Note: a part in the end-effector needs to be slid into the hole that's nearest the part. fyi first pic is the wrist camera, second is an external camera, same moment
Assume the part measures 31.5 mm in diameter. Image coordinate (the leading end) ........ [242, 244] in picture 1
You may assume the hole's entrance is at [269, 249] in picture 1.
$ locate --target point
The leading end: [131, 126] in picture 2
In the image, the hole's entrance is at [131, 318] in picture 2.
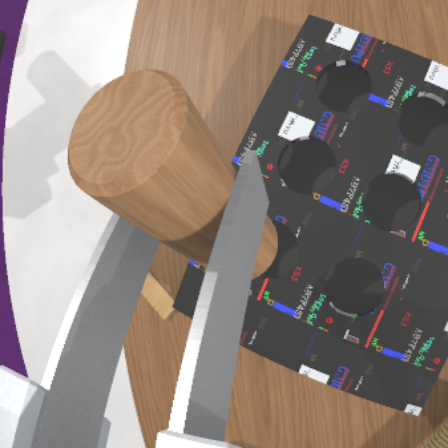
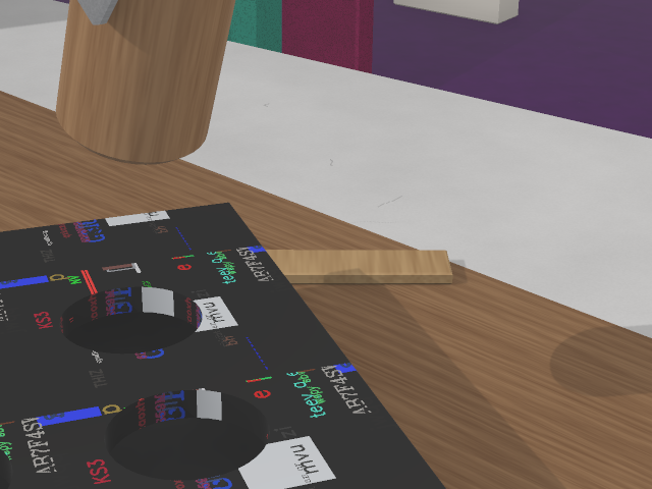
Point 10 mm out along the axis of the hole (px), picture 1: [264, 250]
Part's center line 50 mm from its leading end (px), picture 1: [191, 198]
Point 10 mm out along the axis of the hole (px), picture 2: [129, 278]
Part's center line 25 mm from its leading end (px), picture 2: [149, 21]
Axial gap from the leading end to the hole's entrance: 4.68 cm
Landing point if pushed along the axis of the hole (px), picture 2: [141, 324]
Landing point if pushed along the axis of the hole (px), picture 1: [269, 241]
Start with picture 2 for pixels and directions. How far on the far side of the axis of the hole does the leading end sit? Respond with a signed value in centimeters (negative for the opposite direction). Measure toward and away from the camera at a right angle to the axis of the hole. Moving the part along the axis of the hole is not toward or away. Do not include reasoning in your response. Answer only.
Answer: -0.31
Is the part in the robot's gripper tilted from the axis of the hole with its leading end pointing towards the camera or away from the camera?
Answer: Away
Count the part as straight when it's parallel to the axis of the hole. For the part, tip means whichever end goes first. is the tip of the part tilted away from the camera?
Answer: yes
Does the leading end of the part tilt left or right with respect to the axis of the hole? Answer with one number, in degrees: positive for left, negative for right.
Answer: 10.5
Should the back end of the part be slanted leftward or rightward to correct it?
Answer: It should be slanted leftward.
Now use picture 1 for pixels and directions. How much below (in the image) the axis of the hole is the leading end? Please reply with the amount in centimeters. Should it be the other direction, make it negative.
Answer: -0.38
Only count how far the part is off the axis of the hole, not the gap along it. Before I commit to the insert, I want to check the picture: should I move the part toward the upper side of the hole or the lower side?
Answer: Move it toward the lower side in the picture.
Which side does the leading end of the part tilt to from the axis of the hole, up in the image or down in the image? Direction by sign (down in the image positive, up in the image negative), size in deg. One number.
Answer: 17.0
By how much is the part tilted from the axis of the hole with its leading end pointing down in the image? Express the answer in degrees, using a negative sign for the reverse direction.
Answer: 17.0
